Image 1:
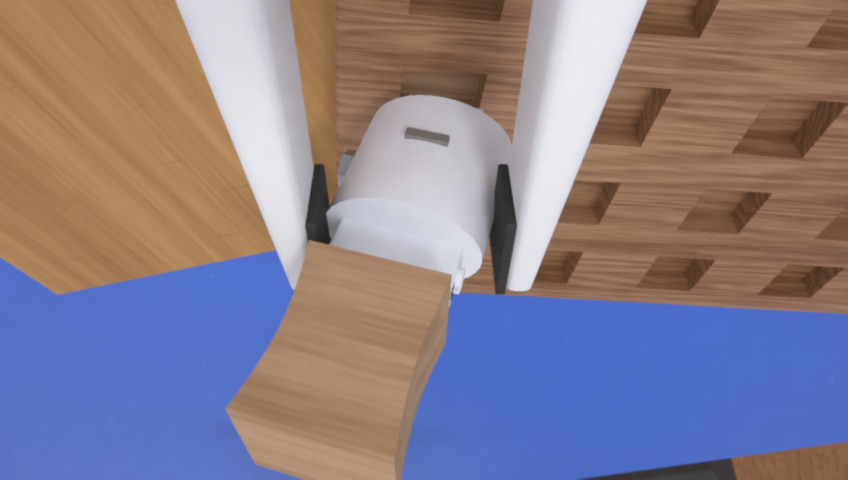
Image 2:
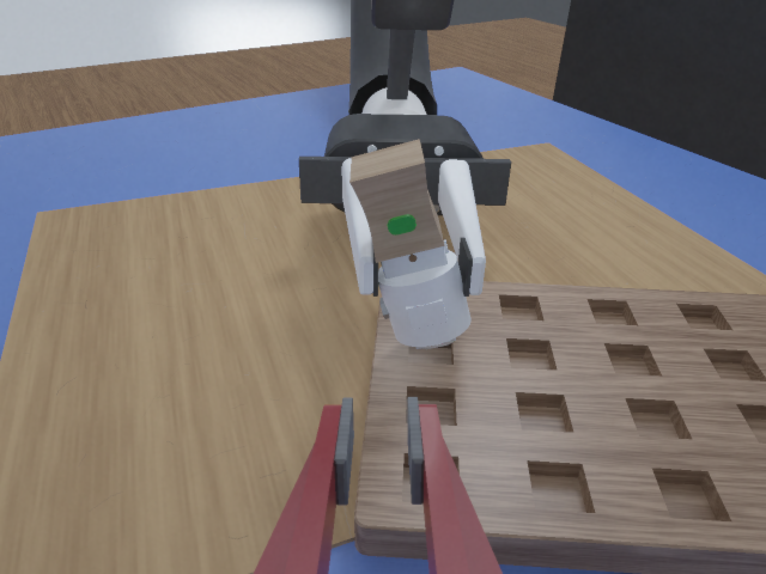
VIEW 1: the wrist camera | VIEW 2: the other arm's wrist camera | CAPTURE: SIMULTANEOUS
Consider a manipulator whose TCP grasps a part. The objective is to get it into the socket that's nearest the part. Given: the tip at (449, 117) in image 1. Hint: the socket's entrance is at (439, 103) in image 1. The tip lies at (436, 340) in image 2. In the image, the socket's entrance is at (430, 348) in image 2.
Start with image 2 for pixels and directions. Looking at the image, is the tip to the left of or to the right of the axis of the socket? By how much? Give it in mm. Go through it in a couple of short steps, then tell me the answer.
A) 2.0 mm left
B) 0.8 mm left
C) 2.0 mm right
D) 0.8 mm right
Tip at (436, 340), socket at (430, 348)
Gap along the axis ≈ 4.3 mm
Pushed straight in, it lands at (435, 348)
Its miss has a component of 5.0 px to the right
Scale that way ≈ 2.49 px/mm
Offset = 5.0 / 2.49 = 2.0 mm
=> C

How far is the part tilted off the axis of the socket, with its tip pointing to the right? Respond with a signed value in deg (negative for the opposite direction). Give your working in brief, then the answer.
Tip at (436, 340)
50 mm back along its center line: (406, 233)
If it were straight, that would be at (446, 231)
The difference has a component of 39.6 px to the left
At about 2.87 px/mm, that's 39.6 / 2.87 = 13.8 mm
Its rear end leans asin(13.8 / 50) = 16° that way, so its tip points to the right
=> 16

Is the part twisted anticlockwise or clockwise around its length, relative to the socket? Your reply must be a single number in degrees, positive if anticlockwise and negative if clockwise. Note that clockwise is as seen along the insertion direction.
5

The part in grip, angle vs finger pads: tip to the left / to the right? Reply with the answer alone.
right
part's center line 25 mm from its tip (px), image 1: (417, 200)
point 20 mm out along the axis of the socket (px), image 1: (441, 171)
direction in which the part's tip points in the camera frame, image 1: [0.28, -0.75, 0.59]
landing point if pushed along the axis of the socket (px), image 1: (448, 104)

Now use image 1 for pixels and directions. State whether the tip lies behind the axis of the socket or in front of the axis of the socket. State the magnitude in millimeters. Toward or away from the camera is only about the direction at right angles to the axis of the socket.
0.4 mm behind
